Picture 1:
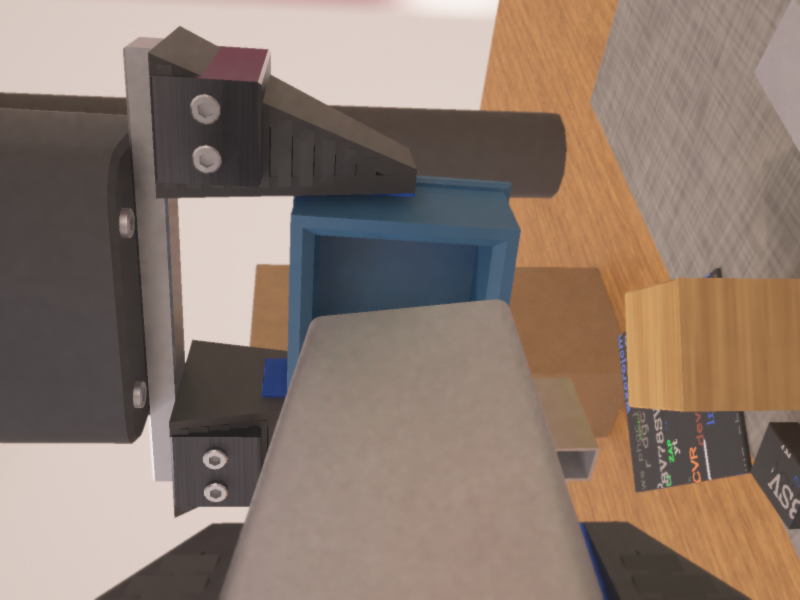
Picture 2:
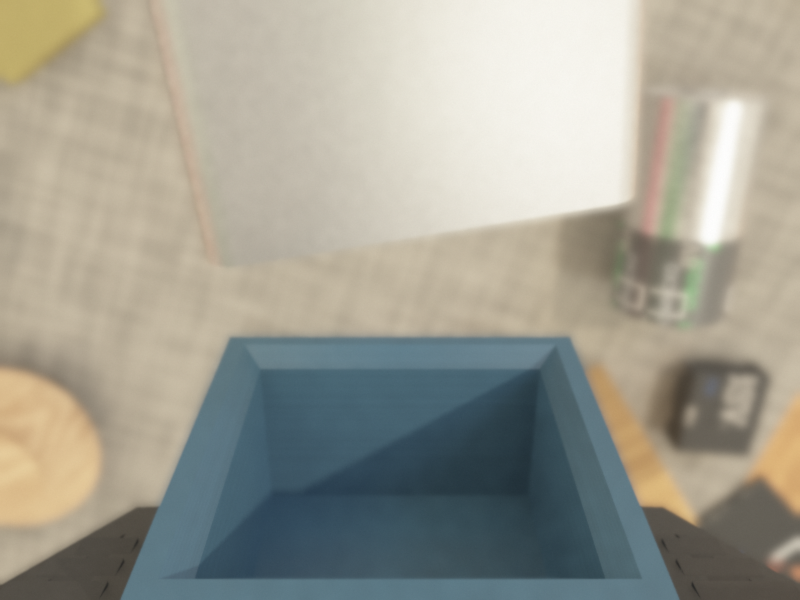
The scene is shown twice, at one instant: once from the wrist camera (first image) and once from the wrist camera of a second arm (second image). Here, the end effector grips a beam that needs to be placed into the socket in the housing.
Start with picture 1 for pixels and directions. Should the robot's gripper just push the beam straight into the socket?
No. Tilt the beam's rear end 2° to the right and 6° further from the camera, pivoting on its tip. Twist it 11° clockwise, as seen from its rear end. Shift the beam 2.5 mm to the left. Then slide it straight in.
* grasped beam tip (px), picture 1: (417, 398)
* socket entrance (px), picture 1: (397, 325)
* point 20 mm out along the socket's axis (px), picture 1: (400, 383)
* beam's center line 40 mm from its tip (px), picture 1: (419, 574)
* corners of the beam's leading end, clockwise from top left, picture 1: (306, 317), (509, 297), (521, 474), (334, 490)
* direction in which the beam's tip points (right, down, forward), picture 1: [0.02, -0.35, 0.94]
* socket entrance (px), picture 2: (399, 436)
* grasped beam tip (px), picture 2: (392, 165)
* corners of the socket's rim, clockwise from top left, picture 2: (258, 353), (541, 353), (608, 559), (191, 559)
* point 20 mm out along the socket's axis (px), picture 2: (399, 236)
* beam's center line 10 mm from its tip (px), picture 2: (380, 40)
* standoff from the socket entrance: 25.3 mm
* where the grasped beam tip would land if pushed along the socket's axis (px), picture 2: (393, 421)
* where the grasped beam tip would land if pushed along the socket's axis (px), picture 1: (411, 322)
